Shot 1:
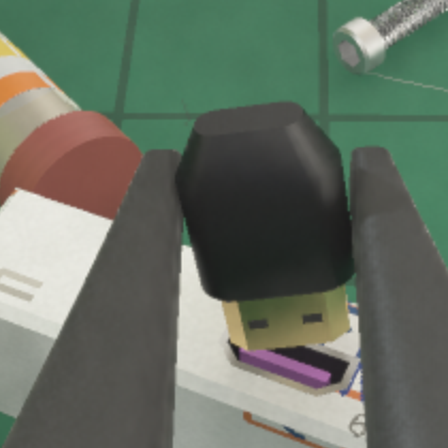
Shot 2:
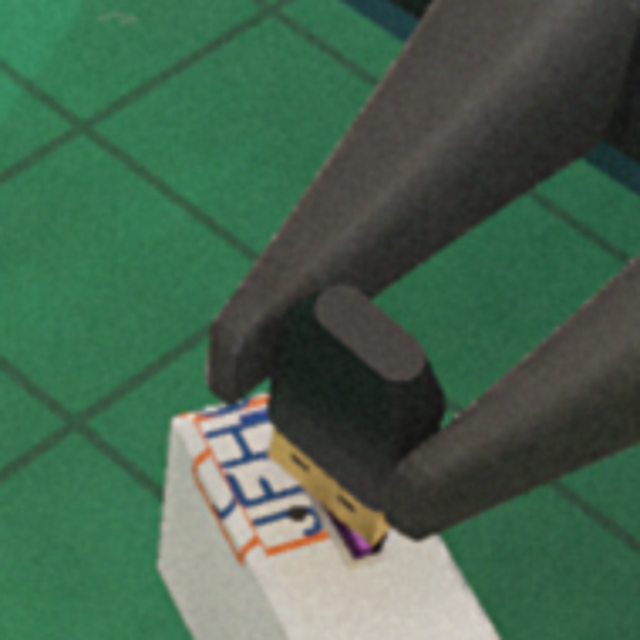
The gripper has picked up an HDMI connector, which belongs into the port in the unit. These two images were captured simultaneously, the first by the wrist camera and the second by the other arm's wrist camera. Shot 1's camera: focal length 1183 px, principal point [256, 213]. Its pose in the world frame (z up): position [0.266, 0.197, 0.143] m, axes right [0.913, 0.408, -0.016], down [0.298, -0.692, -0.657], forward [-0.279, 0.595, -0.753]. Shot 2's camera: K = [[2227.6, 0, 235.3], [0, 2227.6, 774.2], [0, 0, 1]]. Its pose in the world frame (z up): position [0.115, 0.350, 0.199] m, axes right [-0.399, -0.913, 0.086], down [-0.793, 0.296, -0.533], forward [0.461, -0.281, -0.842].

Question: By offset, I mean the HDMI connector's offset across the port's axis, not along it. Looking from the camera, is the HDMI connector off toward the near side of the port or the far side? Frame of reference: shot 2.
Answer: Near side

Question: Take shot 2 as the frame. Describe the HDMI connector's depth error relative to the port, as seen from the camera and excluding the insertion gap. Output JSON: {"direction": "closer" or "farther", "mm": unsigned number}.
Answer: {"direction": "closer", "mm": 0.9}

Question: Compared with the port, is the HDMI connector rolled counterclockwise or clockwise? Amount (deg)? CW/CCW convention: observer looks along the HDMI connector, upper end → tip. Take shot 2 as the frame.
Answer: 24° counterclockwise

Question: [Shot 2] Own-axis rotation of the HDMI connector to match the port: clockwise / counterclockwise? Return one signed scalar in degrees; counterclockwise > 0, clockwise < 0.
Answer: -24

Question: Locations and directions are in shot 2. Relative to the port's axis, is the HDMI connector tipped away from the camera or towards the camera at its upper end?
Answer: towards

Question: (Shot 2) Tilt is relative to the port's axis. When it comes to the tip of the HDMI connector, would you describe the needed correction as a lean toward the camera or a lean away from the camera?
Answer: Toward
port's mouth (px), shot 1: [284, 358]
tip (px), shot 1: [290, 334]
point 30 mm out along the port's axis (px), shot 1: [285, 186]
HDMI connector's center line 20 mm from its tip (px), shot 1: [263, 199]
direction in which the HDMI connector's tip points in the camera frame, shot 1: [0.16, 0.78, 0.60]
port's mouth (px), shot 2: [345, 500]
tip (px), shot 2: [334, 487]
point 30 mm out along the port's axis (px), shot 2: [388, 286]
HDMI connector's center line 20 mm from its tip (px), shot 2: [356, 390]
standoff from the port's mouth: 2.7 mm
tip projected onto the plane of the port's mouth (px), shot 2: [330, 504]
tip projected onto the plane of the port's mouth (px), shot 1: [290, 348]

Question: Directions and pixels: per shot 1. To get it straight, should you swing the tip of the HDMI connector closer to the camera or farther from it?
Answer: farther

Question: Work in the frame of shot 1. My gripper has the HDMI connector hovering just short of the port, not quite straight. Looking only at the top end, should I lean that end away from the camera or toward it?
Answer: Toward the camera.

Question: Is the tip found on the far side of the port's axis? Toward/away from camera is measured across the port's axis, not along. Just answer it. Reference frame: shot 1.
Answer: yes
